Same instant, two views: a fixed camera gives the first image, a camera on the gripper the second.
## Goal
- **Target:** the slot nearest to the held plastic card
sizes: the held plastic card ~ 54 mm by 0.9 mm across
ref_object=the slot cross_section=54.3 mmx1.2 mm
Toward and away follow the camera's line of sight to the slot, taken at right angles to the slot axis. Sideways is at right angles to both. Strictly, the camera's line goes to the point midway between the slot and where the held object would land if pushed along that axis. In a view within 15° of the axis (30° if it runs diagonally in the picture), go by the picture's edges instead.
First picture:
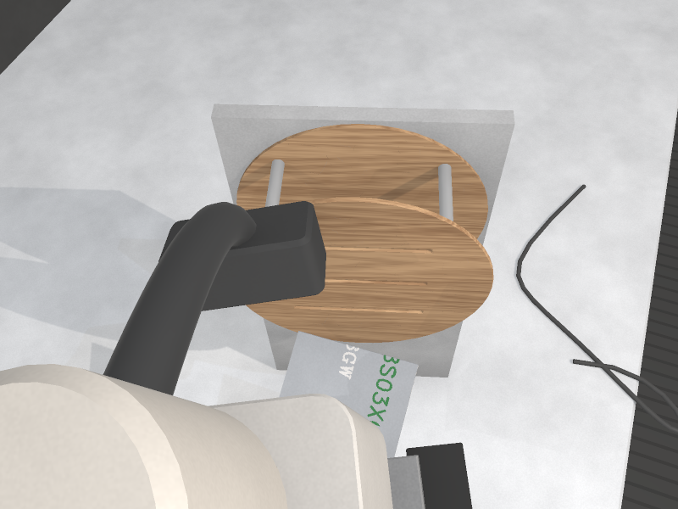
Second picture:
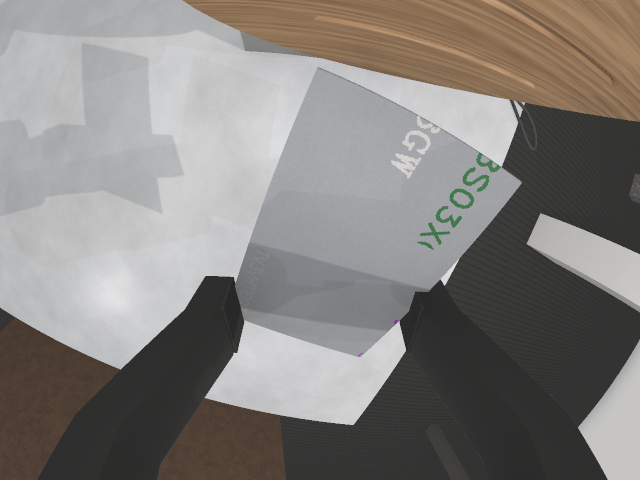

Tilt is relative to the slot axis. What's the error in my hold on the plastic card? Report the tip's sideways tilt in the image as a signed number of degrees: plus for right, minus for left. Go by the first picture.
13°

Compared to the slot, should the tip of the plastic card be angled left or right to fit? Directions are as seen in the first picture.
Left.

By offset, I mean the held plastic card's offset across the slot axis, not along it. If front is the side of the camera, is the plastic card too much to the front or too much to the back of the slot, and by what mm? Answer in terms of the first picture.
Too much to the back, 3.1 mm.

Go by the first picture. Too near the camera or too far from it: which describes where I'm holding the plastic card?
Too far from it.

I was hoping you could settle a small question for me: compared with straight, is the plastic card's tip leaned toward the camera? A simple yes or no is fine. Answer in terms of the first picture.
Yes

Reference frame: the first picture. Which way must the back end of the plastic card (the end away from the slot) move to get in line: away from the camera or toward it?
Toward it
